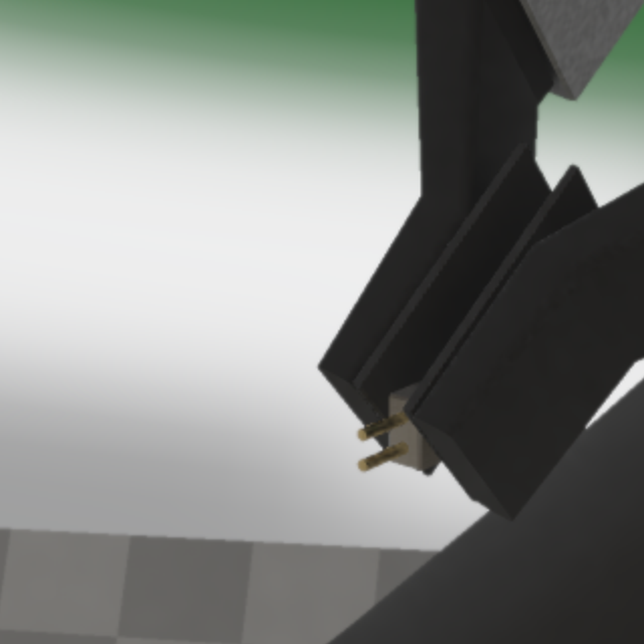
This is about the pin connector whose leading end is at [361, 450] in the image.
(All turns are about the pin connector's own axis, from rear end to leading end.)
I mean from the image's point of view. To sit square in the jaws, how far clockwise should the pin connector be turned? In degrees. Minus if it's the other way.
12
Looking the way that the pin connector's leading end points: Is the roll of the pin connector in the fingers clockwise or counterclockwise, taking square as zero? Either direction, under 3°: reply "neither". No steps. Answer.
clockwise
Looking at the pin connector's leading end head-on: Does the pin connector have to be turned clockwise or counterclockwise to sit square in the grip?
clockwise
